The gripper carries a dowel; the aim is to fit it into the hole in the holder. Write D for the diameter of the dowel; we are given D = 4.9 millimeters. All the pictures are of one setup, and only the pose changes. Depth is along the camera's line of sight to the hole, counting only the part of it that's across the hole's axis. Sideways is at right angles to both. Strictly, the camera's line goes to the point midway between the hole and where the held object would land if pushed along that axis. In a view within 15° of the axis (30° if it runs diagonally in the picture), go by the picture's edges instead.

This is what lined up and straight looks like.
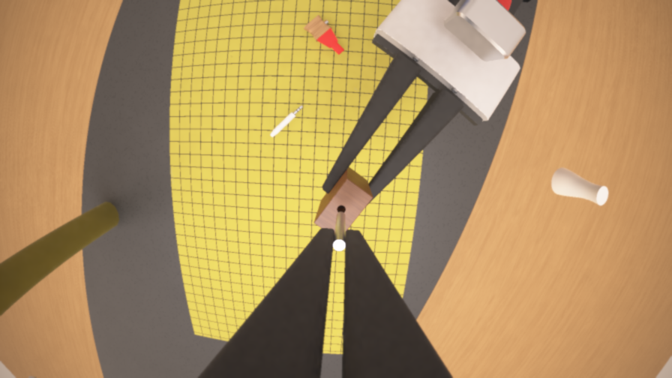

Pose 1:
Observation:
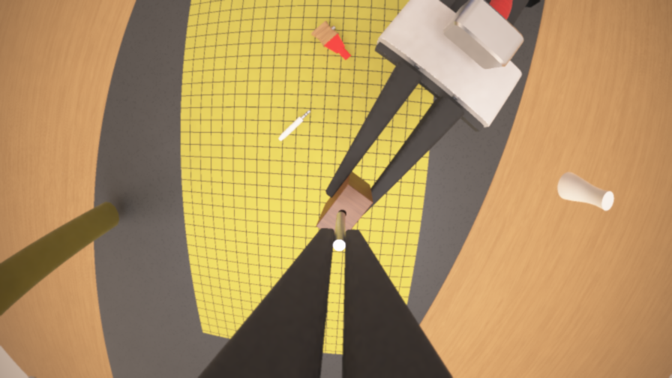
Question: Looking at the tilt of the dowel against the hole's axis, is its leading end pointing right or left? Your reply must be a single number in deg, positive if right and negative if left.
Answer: -2
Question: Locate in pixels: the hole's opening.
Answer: (342, 213)
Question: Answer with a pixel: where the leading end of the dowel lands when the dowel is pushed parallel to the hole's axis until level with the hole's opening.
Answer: (342, 206)
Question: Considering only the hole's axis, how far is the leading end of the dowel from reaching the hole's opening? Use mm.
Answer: 18 mm

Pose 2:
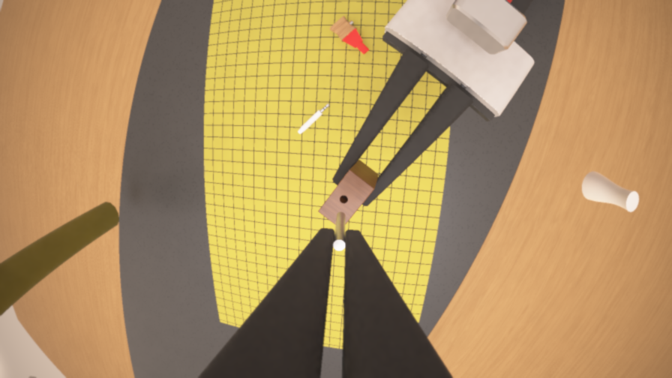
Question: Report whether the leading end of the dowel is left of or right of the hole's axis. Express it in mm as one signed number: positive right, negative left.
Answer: +4
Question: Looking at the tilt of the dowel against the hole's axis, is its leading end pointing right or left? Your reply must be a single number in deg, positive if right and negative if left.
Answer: -8
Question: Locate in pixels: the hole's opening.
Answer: (343, 199)
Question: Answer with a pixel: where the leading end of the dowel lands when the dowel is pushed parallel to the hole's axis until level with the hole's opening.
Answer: (346, 206)
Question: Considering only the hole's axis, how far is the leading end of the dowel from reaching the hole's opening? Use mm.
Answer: 20 mm

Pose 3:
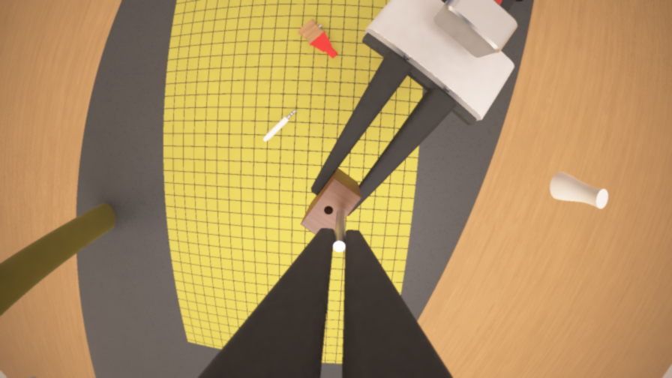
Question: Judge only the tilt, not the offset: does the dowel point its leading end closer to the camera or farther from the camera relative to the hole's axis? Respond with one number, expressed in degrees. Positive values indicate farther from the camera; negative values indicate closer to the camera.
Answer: -5
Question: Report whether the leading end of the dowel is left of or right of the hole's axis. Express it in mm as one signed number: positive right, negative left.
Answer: +7
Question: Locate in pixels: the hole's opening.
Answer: (328, 210)
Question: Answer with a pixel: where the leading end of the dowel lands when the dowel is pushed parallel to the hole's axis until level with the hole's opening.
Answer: (341, 210)
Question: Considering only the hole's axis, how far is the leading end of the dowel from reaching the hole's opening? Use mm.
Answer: 6 mm

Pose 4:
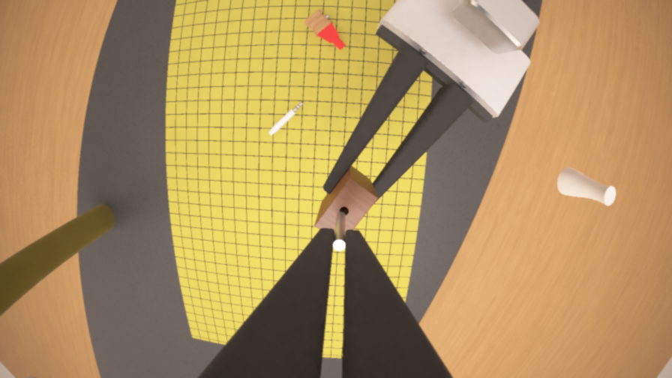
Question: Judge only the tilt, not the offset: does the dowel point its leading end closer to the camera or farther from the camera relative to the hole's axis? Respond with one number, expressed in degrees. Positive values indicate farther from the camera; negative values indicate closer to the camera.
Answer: 0
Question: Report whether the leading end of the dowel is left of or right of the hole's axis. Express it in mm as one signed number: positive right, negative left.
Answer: -2
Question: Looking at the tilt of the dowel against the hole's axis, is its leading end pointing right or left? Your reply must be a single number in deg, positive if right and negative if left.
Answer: 0
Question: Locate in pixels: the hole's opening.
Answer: (344, 211)
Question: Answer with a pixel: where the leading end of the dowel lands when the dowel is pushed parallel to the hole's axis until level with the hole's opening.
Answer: (340, 216)
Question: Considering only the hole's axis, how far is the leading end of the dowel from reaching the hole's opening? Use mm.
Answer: 0 mm

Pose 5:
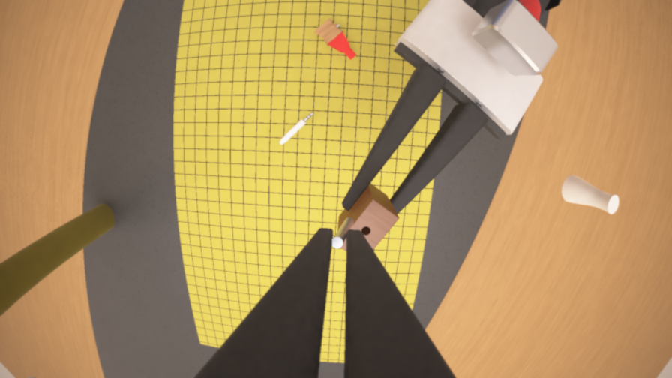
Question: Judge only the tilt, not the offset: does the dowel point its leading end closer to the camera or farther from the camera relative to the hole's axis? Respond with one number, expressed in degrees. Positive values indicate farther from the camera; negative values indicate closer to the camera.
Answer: +7
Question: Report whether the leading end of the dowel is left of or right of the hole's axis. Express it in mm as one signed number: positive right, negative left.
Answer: -9
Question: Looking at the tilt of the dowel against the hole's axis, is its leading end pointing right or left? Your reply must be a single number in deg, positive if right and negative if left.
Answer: +7
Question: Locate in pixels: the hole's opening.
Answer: (366, 230)
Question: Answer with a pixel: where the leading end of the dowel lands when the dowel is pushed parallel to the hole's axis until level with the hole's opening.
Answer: (349, 221)
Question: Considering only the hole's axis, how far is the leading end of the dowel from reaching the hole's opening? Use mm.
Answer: 1 mm

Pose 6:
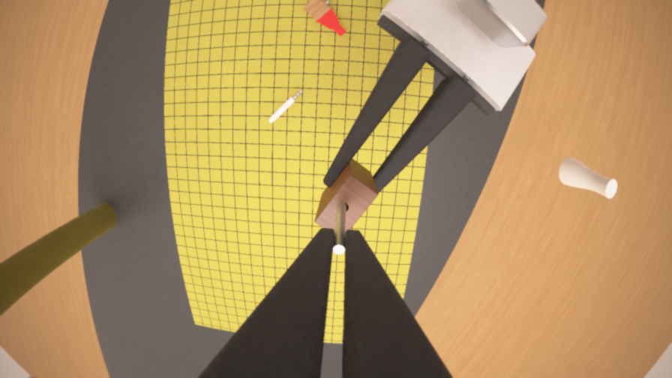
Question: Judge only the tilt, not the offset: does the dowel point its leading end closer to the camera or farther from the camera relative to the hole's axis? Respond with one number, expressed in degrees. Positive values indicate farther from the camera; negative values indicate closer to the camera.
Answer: -8
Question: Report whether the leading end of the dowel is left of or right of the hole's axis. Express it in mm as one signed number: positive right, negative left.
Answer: -1
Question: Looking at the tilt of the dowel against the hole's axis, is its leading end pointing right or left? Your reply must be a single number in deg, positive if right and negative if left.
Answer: 0
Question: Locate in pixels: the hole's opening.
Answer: (344, 207)
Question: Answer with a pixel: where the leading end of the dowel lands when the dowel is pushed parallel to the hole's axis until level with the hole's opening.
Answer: (341, 206)
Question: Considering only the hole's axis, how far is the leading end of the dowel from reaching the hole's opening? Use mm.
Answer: 0 mm
